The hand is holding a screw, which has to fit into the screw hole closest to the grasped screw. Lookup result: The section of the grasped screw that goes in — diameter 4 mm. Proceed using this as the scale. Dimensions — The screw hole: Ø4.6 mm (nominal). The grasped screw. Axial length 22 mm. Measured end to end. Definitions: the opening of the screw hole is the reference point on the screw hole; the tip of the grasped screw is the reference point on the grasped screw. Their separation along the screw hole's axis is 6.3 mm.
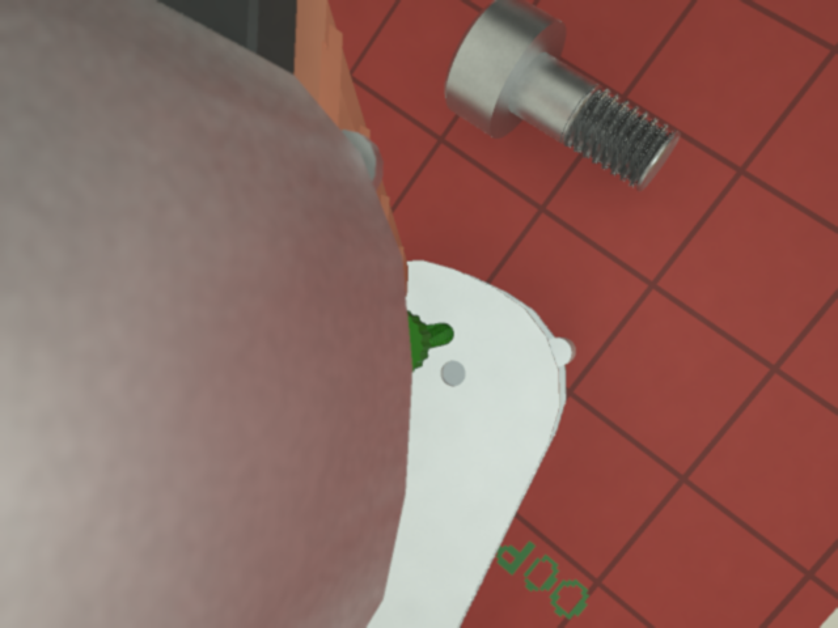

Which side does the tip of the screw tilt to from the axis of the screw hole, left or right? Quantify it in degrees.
Right, 5°

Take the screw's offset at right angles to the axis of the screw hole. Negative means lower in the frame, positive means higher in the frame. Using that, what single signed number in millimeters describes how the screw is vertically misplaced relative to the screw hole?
+7 mm

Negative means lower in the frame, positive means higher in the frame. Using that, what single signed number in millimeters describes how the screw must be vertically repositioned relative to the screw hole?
-7 mm

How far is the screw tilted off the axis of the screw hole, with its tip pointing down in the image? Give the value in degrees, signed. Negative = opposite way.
-4

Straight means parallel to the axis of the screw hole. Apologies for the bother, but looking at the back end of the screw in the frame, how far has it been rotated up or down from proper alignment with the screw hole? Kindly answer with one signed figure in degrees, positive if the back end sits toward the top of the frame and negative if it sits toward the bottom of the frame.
-4°
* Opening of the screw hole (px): [452, 373]
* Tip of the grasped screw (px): [443, 333]
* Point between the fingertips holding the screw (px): [388, 339]
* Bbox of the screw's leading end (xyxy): [432, 322, 454, 345]
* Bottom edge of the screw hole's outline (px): [453, 386]
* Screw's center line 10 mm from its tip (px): [422, 337]
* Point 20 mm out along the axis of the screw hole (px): [421, 380]
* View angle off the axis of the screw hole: 14°
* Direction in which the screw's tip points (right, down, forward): [0.37, -0.04, 0.93]
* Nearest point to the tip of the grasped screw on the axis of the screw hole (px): [444, 375]
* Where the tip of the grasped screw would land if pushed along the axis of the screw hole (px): [452, 333]
